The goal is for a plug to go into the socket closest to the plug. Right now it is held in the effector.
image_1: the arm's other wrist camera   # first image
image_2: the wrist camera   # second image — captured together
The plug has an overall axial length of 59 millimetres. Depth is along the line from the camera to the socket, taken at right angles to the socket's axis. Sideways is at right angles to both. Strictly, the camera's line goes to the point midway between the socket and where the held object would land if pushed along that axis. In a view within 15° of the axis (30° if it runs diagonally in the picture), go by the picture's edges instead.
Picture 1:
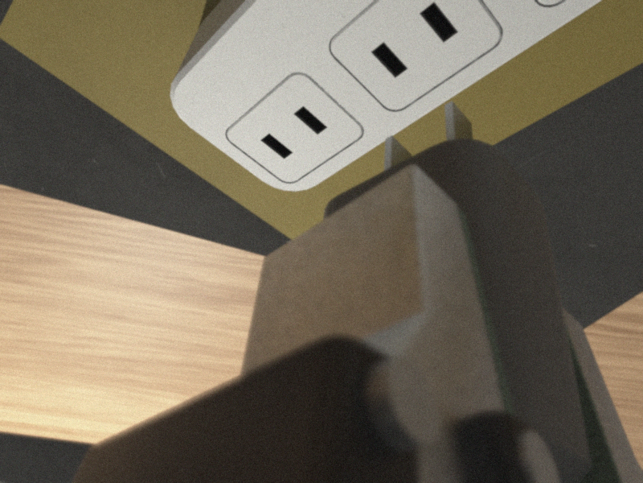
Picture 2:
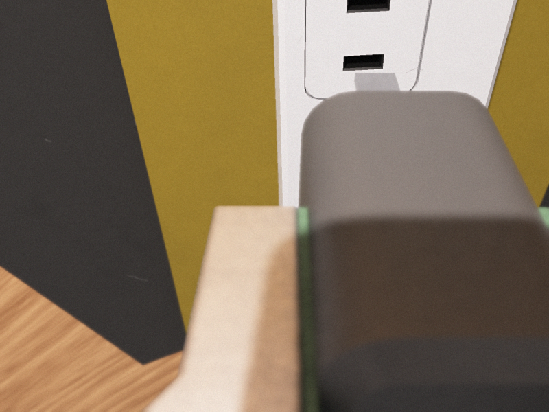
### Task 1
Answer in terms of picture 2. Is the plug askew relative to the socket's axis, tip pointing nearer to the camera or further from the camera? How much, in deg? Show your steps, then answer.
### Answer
If it were straight, the plug would be seen about 37° from end-on
It's seen about 33° from end-on
Its back end leans 37 - 33 = 4° nearer to the camera, so its tip points further from the camera
Answer: Further, 4°
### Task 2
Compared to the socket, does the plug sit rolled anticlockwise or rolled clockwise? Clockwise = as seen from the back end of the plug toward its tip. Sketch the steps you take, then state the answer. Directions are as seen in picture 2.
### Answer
Across its tip, its midline runs from (350, 109) to (388, 109)
Matched to the socket, that would run from (350, 110) to (388, 109)
So it's rolled about 2° clockwise
Answer: Clockwise
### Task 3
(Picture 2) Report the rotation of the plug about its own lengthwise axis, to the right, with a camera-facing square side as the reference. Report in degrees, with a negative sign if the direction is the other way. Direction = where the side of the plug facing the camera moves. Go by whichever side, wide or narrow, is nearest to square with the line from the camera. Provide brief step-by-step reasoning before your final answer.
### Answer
Across its tip, its midline runs from (350, 109) to (388, 109)
Square to the camera, that would run from (351, 114) to (388, 105)
So it's rolled about 17° to the right
Answer: 17
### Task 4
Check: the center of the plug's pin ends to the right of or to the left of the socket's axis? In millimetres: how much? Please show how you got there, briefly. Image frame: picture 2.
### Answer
Tip at (369, 109), socket at (365, 34)
Gap along the axis ≈ 25.3 mm
Pushed straight in, it lands at (347, 35)
Its miss has a component of 17.8 px to the left
Scale that way ≈ 5.19 px/mm
Offset = 17.8 / 5.19 = 3.4 mm
Answer: Left, 3.4 mm
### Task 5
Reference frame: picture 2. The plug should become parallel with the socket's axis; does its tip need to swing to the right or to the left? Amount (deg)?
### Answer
Left, 2°
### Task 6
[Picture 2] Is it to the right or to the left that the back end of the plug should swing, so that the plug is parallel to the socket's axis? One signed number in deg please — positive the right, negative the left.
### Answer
2
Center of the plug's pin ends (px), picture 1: (427, 129)
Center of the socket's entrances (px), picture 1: (413, 42)
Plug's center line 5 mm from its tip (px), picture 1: (427, 149)
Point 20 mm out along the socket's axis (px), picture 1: (414, 99)
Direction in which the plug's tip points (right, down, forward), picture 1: [0.10, -0.82, 0.57]
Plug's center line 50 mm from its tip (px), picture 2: (429, 371)
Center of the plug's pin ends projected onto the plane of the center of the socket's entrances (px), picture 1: (424, 53)
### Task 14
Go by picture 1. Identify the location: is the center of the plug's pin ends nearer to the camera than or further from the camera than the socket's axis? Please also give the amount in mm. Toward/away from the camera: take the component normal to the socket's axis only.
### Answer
Further, 2.9 mm
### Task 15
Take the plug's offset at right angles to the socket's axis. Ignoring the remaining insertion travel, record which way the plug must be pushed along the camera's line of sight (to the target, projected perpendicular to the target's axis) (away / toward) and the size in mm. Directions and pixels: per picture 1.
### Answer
Toward, 2.9 mm
